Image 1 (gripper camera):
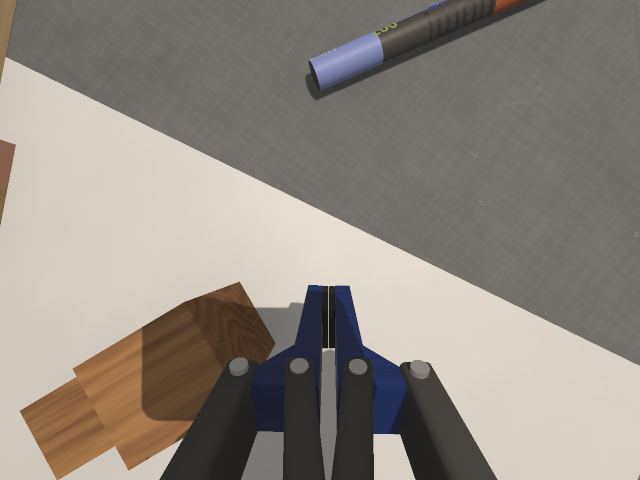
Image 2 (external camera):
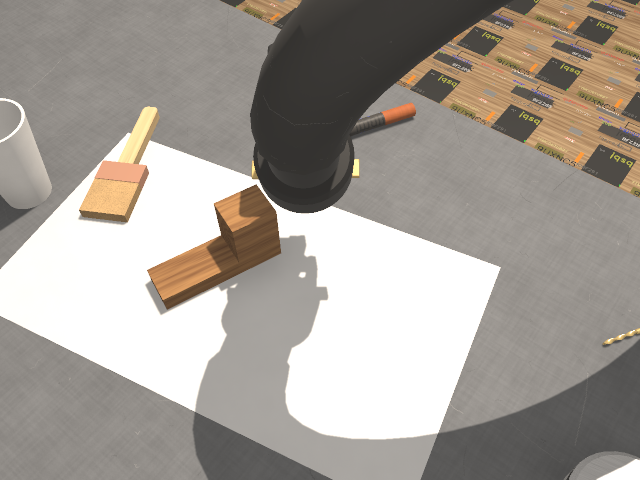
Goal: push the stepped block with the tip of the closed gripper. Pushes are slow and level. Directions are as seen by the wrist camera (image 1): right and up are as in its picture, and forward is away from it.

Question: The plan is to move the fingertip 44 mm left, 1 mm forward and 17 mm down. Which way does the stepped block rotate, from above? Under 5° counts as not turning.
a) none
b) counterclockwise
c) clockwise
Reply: a

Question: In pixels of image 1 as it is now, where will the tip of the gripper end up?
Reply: [212, 349]

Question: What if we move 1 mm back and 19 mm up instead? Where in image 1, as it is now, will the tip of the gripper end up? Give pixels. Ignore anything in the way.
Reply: [328, 253]

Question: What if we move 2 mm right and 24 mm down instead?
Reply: [334, 368]

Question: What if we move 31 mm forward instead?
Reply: [326, 291]

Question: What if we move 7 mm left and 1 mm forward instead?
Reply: [310, 304]

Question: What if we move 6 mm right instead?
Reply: [343, 304]

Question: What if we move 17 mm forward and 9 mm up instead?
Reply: [327, 275]

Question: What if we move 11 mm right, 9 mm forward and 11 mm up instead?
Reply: [355, 273]

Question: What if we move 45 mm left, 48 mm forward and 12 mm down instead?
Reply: [240, 308]
